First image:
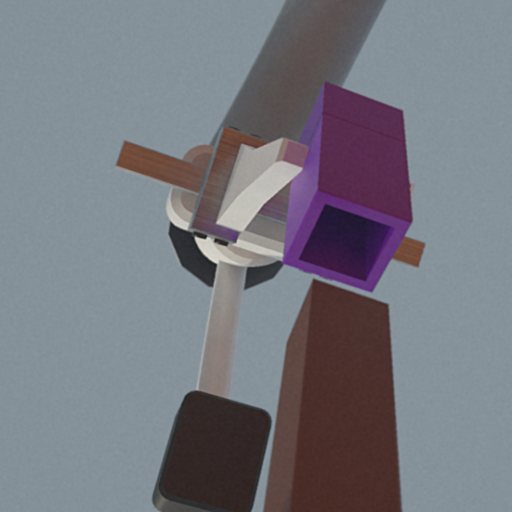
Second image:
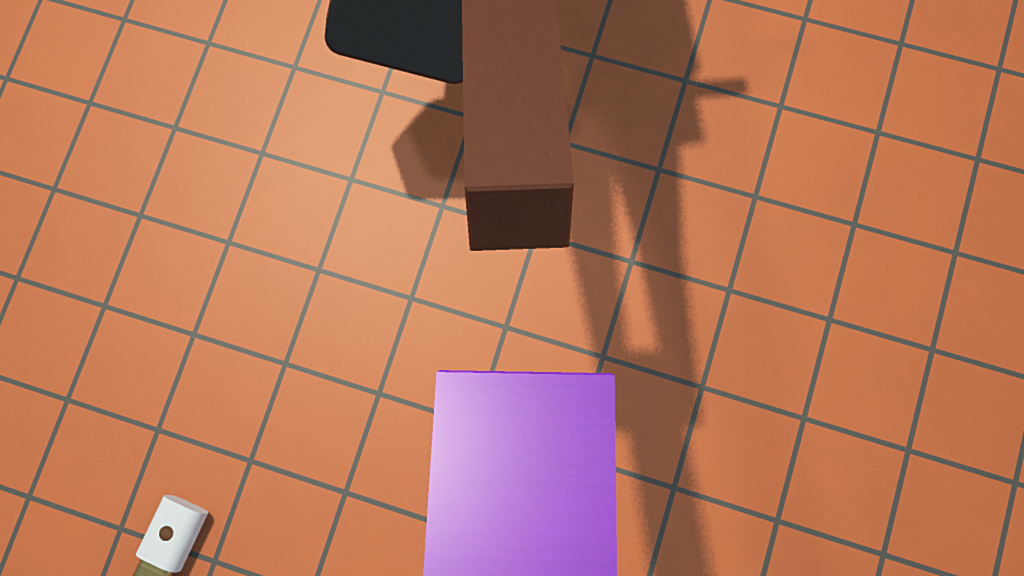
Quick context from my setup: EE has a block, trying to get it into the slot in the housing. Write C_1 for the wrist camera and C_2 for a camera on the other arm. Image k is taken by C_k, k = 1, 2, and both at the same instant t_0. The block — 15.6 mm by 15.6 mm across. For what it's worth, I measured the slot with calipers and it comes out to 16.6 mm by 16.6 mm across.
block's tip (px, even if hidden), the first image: (336, 322)
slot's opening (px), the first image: (346, 243)
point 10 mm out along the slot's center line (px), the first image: (345, 272)
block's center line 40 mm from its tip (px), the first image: (331, 456)
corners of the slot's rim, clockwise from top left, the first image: (325, 203), (395, 227), (365, 281), (298, 259)
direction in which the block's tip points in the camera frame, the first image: [0.04, -0.44, 0.90]
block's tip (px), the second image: (519, 220)
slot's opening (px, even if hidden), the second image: (527, 395)
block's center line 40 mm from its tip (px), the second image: (509, 36)
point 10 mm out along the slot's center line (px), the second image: (529, 327)
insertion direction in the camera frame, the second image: [-0.03, 0.92, -0.39]
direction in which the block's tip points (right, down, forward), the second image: [0.04, 0.84, -0.55]
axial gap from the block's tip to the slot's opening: 27.1 mm
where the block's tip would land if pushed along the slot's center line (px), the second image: (514, 396)
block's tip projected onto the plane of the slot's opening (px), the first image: (339, 239)

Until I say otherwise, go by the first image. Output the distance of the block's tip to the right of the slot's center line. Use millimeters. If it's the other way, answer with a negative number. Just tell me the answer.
-1.5

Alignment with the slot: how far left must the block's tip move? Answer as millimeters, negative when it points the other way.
-1.5

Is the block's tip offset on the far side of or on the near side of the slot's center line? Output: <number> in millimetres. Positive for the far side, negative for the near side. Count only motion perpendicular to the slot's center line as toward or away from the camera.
-1.1

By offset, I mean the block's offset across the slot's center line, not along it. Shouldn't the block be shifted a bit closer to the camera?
No

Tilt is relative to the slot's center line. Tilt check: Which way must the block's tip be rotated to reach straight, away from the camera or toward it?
The tip must be rotated 11° toward the camera.

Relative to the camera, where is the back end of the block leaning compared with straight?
Toward the camera

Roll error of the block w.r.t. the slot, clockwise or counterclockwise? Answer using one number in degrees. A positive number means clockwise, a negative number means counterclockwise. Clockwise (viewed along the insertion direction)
-2

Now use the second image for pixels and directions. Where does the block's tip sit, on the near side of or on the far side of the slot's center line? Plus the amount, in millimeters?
far side, 0.6 mm

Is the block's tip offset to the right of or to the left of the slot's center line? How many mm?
left, 1.8 mm

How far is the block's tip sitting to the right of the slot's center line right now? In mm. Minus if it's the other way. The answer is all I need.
-1.8
